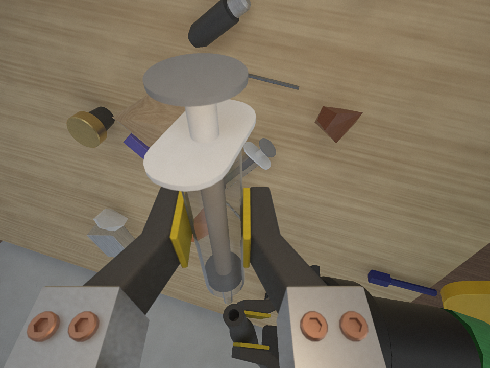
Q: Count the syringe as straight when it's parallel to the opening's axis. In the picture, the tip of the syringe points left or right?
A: left

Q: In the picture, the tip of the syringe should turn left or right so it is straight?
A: right

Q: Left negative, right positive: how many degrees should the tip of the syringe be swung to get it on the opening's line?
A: 4°

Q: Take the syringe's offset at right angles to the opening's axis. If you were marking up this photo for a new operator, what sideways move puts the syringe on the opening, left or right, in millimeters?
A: Right, 1.8 mm

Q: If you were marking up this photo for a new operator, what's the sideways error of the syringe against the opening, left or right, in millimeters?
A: Left, 1.8 mm

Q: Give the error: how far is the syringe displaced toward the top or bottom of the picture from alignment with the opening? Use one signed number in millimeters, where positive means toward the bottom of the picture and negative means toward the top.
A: -5.1 mm

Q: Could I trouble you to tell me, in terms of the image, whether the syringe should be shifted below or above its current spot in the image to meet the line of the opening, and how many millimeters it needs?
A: Below, 5.1 mm

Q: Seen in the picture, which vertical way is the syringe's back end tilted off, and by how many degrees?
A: Up, 7°
